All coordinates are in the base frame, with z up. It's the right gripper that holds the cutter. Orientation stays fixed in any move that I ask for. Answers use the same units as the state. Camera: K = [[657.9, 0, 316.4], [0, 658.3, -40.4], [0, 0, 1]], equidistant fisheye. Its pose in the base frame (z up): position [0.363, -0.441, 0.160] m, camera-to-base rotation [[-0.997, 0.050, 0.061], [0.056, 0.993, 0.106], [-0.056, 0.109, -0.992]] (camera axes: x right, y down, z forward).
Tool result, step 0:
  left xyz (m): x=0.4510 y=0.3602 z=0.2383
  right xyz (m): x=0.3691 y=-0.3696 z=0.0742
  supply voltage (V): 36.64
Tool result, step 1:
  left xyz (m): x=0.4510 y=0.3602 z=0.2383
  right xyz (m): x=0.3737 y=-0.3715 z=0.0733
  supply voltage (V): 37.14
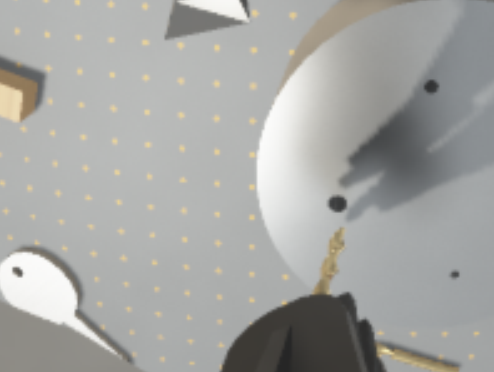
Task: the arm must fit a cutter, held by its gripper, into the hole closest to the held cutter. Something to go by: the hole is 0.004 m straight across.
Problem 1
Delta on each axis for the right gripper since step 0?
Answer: x=0.0046 y=-0.0019 z=-0.0009
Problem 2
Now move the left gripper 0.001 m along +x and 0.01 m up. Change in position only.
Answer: x=0.0010 y=0.0000 z=0.0100
